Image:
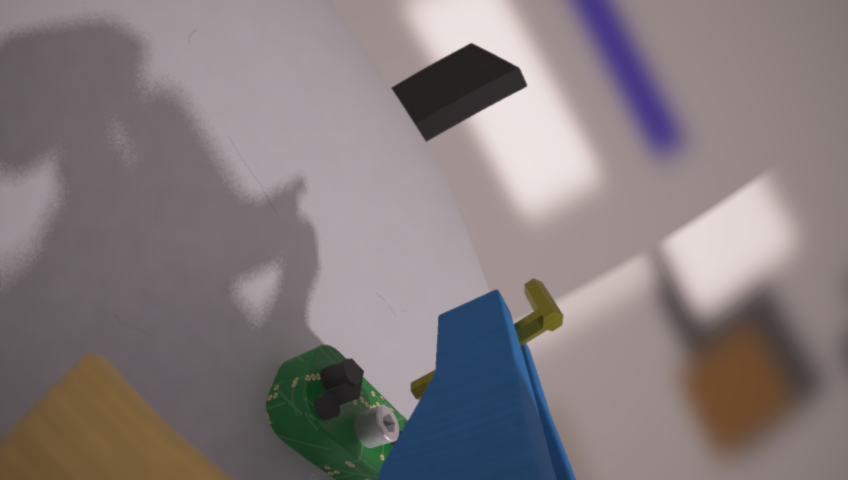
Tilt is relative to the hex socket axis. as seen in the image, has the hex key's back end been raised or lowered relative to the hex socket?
it's been raised.

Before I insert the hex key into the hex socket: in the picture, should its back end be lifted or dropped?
Dropped

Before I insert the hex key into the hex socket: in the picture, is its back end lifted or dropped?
Lifted

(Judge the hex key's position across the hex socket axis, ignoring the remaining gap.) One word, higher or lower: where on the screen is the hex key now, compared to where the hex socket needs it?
higher
